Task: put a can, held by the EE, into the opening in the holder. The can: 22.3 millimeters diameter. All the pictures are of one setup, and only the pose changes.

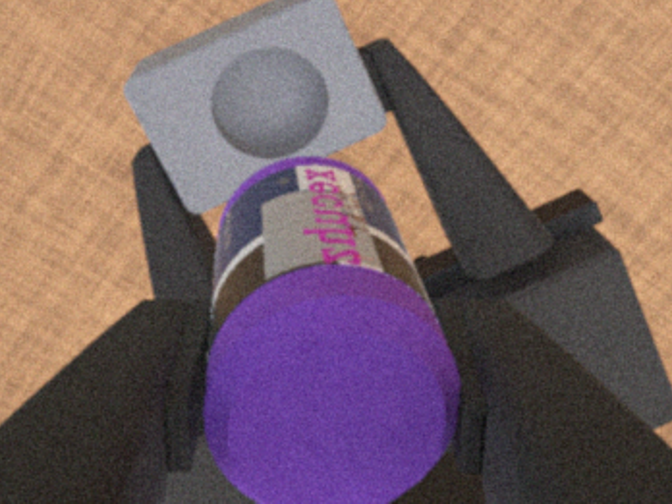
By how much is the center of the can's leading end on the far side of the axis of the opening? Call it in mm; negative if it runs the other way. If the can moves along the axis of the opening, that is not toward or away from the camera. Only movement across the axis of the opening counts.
-0.1
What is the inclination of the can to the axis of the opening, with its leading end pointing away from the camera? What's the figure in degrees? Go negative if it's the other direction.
0.0
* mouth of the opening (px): [270, 104]

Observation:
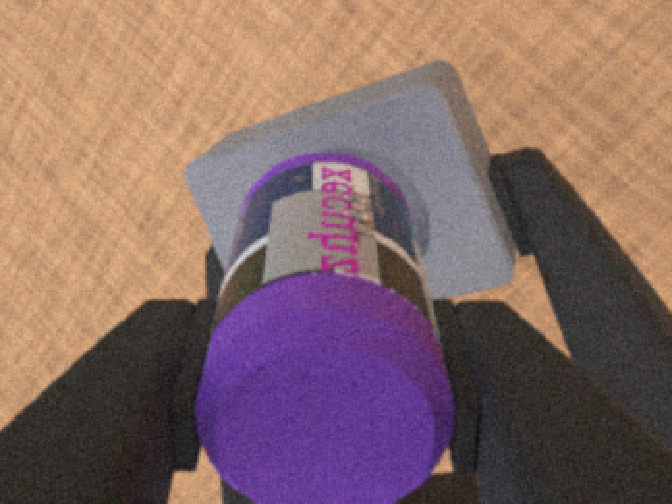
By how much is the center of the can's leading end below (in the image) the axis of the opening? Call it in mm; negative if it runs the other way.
-7.6
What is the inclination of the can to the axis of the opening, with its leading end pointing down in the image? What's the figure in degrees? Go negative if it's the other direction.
-4.1
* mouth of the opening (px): [352, 221]

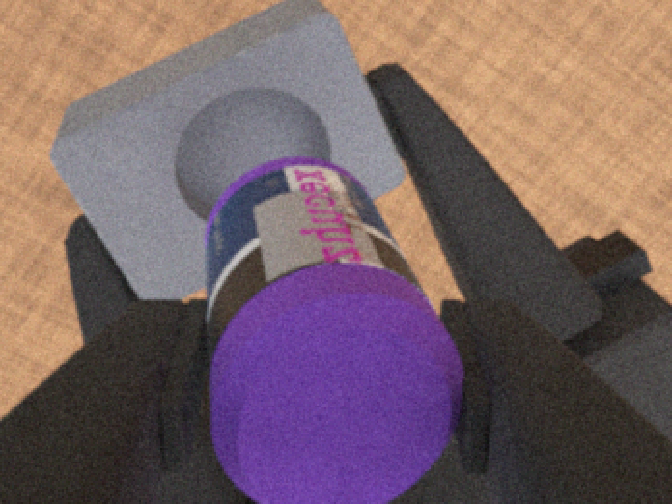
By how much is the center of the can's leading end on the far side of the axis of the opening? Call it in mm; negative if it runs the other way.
2.5
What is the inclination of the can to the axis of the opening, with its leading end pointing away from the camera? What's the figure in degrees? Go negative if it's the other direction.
2.9
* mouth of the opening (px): [254, 162]

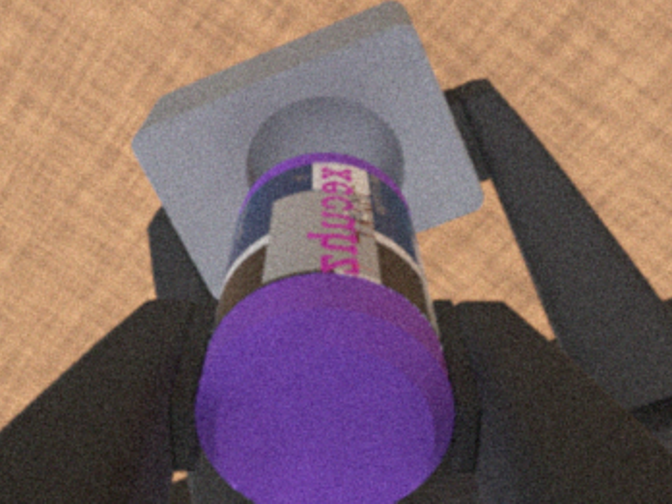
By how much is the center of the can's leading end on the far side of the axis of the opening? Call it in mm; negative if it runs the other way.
0.0
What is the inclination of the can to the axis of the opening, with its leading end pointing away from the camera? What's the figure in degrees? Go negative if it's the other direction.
0.0
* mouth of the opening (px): [325, 170]

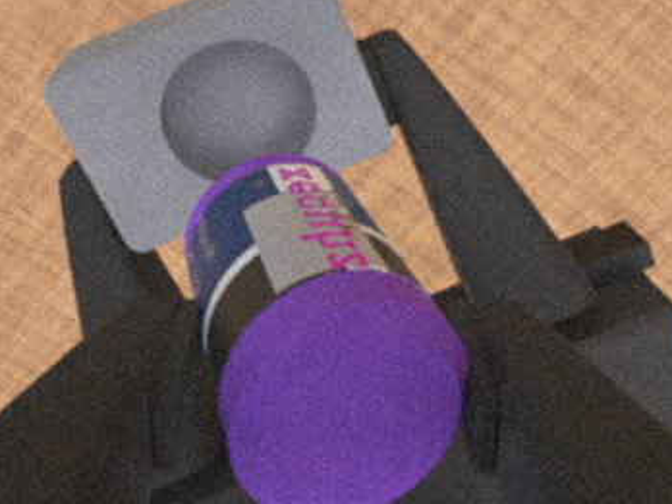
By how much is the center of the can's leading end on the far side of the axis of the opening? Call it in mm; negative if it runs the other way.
7.2
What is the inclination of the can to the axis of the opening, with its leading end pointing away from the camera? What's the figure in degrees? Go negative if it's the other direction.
-0.4
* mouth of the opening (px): [239, 114]

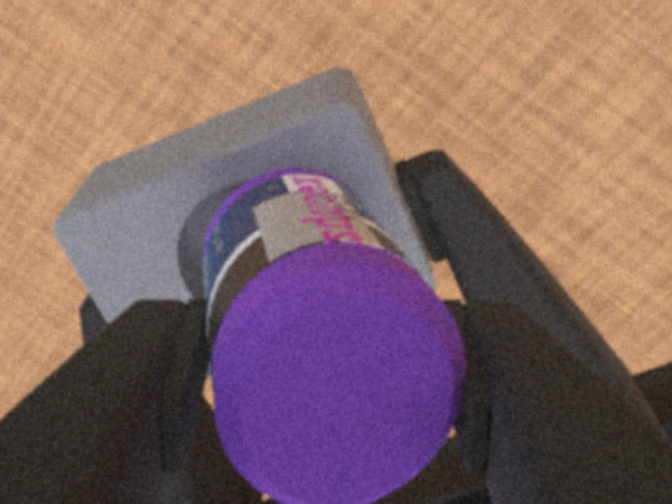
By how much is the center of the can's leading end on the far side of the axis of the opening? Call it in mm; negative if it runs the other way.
-5.3
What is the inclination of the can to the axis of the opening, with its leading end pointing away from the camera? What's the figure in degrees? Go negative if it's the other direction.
12.0
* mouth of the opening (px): [262, 257]

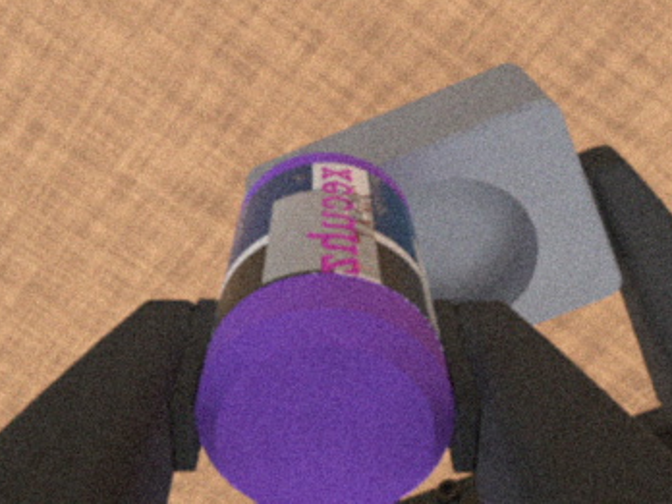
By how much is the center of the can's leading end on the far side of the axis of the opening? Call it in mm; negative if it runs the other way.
-10.6
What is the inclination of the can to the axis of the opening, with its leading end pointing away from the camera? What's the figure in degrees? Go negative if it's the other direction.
0.4
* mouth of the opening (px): [451, 257]

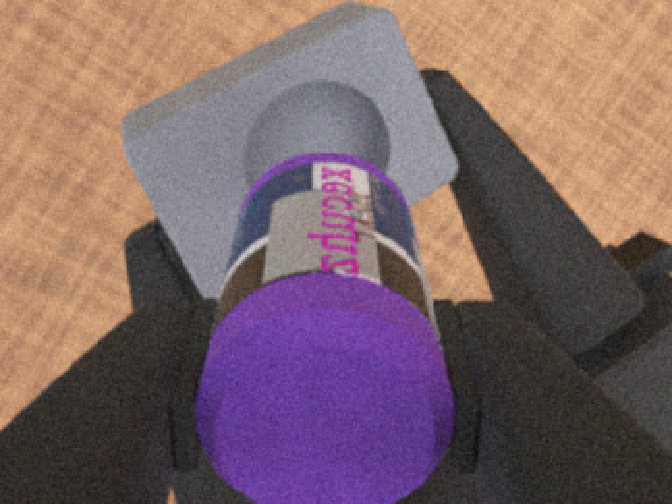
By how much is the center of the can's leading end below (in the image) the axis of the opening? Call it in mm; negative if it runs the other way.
3.5
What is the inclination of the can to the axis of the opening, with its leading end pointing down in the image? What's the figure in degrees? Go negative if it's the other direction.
-9.0
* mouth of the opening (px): [319, 156]
